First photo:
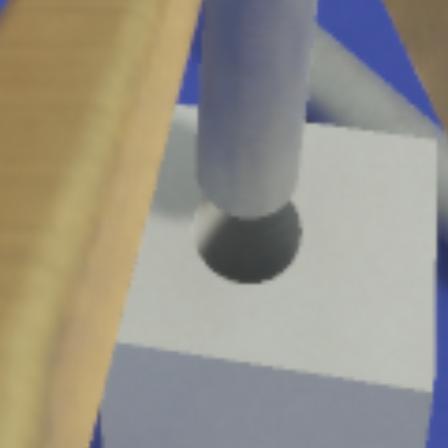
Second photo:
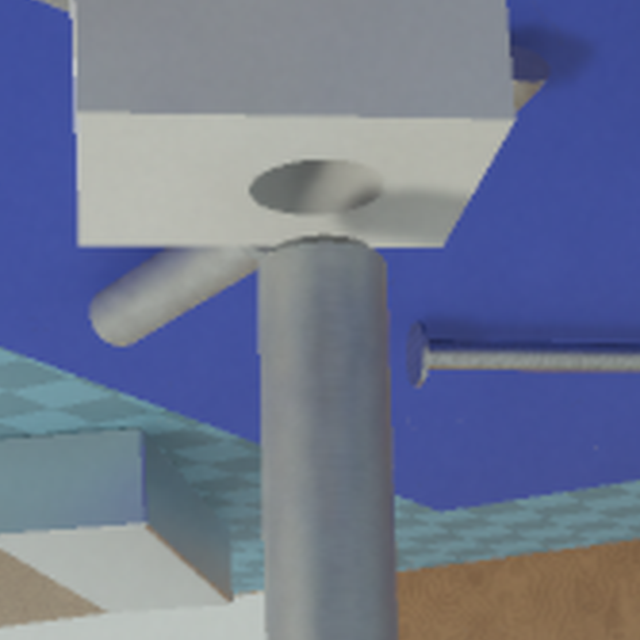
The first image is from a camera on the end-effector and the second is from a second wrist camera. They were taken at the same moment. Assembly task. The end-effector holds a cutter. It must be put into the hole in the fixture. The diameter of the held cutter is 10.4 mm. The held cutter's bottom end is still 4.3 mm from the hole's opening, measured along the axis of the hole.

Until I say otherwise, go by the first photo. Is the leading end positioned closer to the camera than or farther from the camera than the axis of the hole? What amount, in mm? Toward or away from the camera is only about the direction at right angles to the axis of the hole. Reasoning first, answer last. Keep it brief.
The first photo: leading end at [246, 174], hole at [247, 228]
The second photo: leading end at [321, 254], hole at [317, 188]
Let g be the gap along the axis, d the offset away from the first photo's camera, and s the offset to the right in the first photo
s ≈ -0.3 mm
In the first photo it looks 4.8 mm out along the axis: 0.51 g + 0.86 d = 4.8
In the second photo it looks 5.2 mm out along the axis: 0.92 g + 0.39 d - 0.03 s = 5.2
Solving: g = 4.4 mm, d = 3.0 mm
=> 3.0 mm farther
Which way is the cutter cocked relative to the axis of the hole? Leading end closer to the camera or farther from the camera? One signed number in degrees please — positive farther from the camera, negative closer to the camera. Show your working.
Leading end at [246, 174]
20 mm back along its center line: [256, 47]
If it were straight, that would be at [250, 47]
The difference has a component of 1.0 px farther from the camera
At about 9.38 px/mm, that's 1.0 / 9.38 = 0.1 mm
Its back end leans asin(0.1 / 20) = 0° that way
=> 0
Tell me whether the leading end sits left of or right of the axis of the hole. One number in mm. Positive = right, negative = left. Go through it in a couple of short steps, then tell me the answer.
Leading end at [246, 174], hole at [247, 228]
Gap along the axis ≈ 4.3 mm
Pushed straight in, it lands at [245, 199]
Its miss has a component of 2.5 px left
Scale that way ≈ 9.9 px/mm
Offset = 2.5 / 9.9 = 0.3 mm
=> -0.3
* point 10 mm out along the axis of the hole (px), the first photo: [249, 169]
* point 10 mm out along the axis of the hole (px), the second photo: [324, 308]
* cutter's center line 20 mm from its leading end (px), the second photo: [328, 494]
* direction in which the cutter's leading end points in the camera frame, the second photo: [-0.03, -0.99, 0.15]
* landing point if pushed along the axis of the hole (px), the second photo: [318, 203]
